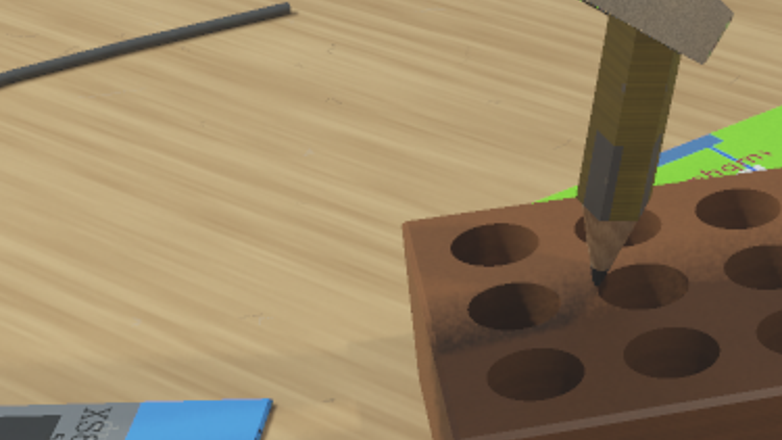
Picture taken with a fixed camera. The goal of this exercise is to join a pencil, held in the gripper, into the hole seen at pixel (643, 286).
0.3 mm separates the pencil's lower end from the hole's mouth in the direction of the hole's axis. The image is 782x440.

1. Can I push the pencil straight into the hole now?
Not yet. Swing the pencil's upper end 10.6 degrees left and 16.9 degrees to the far side, pivoting on its leading end. Move the pencil 7 mm right and 1 mm to the near side. Then push it straight in.
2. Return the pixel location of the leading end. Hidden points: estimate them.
(596, 283)
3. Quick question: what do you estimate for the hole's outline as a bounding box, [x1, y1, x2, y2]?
[597, 263, 689, 309]
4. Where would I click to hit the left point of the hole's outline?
(597, 289)
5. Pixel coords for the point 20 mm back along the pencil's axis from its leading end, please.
(616, 185)
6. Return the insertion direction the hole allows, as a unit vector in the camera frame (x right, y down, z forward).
[0.03, 0.90, 0.44]
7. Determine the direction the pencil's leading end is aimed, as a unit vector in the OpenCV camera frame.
[-0.18, 0.73, 0.66]
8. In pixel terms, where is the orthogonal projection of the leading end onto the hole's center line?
(643, 284)
